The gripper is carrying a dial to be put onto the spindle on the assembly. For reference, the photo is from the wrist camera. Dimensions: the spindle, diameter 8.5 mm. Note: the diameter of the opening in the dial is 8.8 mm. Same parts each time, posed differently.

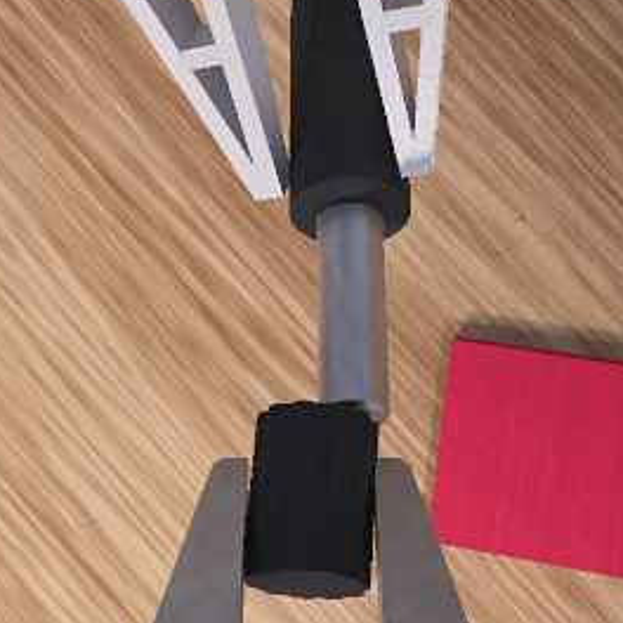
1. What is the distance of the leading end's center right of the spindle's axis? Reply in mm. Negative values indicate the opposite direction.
-4.3
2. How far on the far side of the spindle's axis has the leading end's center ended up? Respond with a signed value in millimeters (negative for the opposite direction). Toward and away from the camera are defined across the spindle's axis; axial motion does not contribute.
-1.6
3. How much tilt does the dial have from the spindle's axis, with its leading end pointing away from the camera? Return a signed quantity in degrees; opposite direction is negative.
-4
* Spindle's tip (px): (354, 420)
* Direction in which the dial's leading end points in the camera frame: [0.07, -0.89, 0.45]

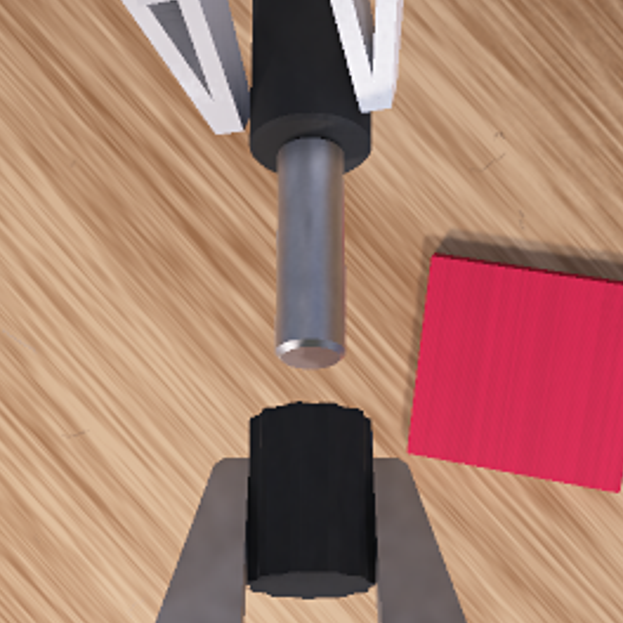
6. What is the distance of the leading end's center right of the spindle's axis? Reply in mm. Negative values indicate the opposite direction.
0.0
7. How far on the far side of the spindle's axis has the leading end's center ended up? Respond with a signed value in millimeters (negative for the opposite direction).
0.0
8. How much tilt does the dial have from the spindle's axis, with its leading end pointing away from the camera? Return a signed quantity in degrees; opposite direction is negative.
0
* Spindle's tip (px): (310, 358)
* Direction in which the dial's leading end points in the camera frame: [0.00, -0.90, 0.44]

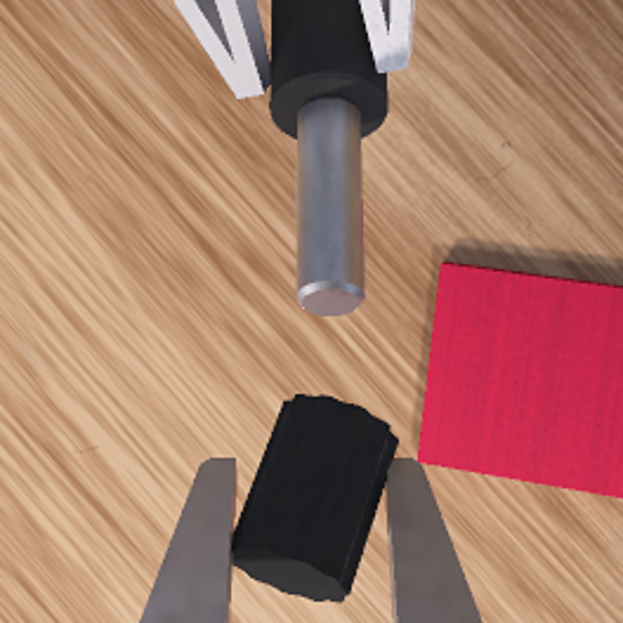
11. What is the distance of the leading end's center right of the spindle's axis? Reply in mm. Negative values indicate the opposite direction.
1.0
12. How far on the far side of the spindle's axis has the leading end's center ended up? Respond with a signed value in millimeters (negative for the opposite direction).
1.0
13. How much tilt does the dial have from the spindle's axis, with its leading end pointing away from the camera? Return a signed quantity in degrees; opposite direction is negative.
1
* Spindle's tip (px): (330, 303)
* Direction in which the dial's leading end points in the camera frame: [0.32, -0.82, 0.48]

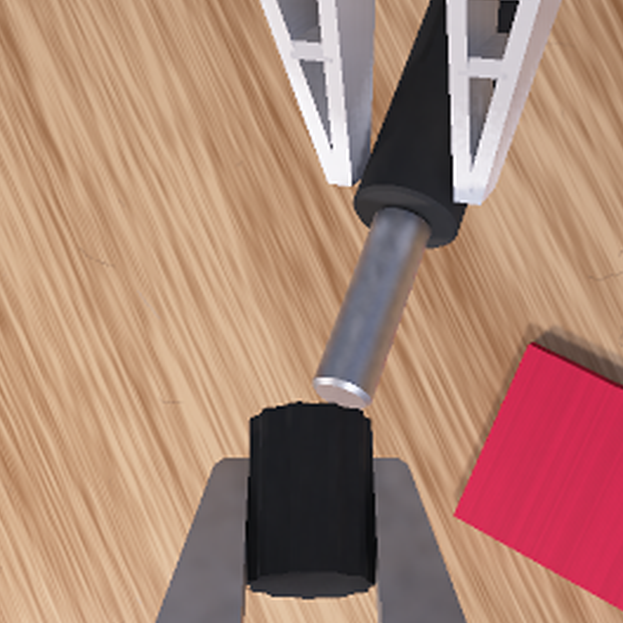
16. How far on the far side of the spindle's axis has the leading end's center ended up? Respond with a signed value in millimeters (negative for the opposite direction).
-19.5
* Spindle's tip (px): (340, 397)
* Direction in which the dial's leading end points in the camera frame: [0.00, -0.90, 0.44]

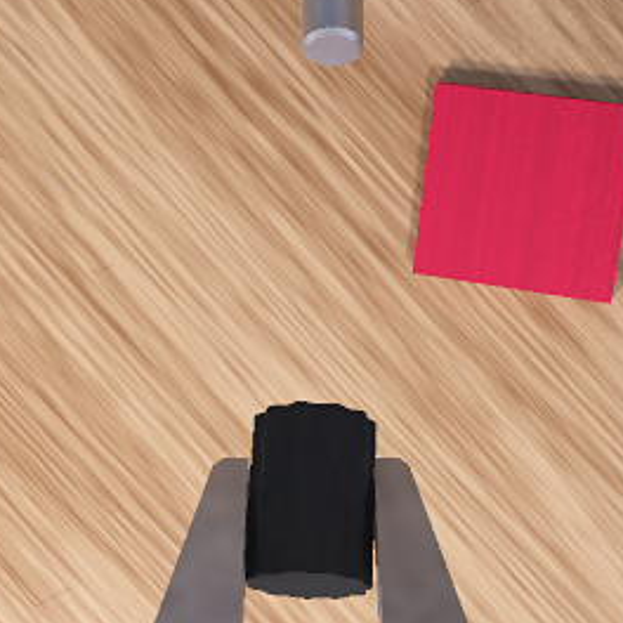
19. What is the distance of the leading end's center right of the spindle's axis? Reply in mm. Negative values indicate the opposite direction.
-2.4
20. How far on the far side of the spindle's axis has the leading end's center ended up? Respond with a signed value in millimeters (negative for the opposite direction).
0.0
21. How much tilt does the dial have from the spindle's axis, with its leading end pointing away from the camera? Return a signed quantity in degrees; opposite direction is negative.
0
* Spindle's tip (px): (332, 50)
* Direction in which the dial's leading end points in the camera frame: [0.05, -0.90, 0.44]

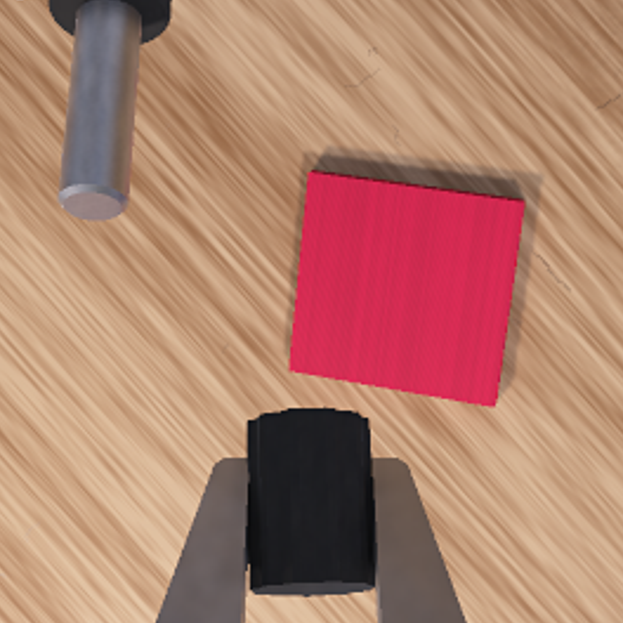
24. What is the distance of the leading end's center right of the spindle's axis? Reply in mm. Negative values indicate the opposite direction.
26.5
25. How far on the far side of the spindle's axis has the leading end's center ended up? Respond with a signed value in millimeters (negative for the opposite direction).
2.7
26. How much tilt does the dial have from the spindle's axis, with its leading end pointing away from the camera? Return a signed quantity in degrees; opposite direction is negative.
-5
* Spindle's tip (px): (92, 206)
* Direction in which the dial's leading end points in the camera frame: [-0.03, -0.94, 0.35]

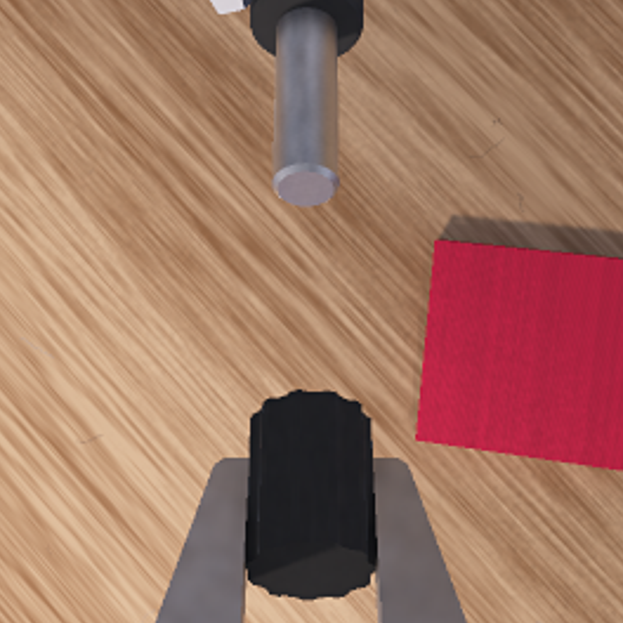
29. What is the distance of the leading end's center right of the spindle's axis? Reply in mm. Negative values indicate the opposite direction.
0.8
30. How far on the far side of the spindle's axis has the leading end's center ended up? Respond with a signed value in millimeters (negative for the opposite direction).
7.0
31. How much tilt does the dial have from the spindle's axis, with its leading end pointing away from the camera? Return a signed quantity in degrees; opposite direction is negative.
5
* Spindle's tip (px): (305, 189)
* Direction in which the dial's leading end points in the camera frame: [0.00, -0.77, 0.64]

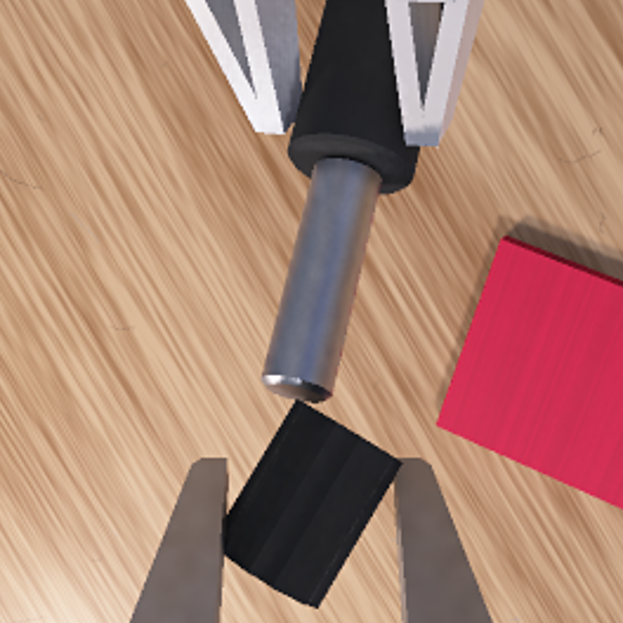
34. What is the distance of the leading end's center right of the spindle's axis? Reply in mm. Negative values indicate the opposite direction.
7.1
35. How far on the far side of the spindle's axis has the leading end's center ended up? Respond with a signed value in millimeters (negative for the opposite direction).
0.4
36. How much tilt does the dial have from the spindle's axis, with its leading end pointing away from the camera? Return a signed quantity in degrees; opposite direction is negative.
-11
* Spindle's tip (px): (294, 393)
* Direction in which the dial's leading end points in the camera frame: [0.52, -0.85, 0.11]
